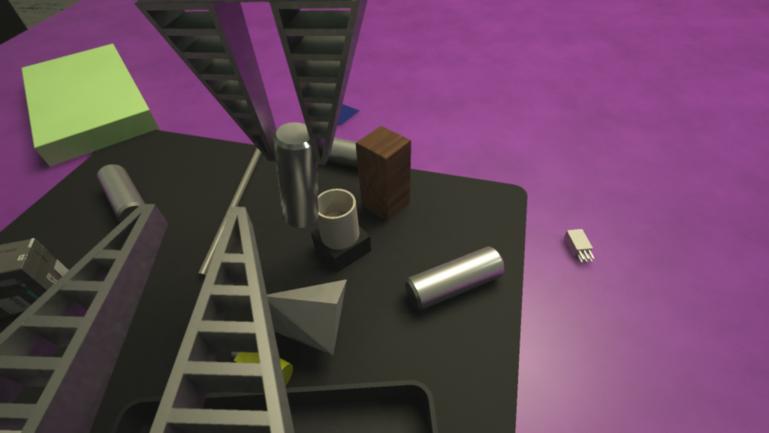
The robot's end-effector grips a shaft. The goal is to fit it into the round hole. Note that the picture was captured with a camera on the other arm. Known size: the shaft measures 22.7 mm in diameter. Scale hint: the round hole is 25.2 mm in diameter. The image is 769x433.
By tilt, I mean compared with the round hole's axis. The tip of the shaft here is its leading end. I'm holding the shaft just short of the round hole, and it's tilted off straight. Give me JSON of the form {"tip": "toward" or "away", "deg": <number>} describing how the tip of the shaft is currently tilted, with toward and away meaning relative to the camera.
{"tip": "away", "deg": 3.5}
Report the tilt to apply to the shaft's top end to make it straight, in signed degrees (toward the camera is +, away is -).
-3.5°
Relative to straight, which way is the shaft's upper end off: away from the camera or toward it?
Its upper end is off toward the camera.
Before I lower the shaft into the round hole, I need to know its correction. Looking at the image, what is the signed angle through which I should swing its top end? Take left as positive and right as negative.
7.2°
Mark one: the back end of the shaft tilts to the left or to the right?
right
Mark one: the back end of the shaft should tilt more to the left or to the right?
left
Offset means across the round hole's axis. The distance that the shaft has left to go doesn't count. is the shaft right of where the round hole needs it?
no
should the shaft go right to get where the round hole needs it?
yes
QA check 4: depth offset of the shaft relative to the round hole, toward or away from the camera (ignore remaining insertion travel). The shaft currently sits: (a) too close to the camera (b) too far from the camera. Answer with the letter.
a
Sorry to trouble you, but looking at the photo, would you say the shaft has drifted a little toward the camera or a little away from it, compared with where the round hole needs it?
toward
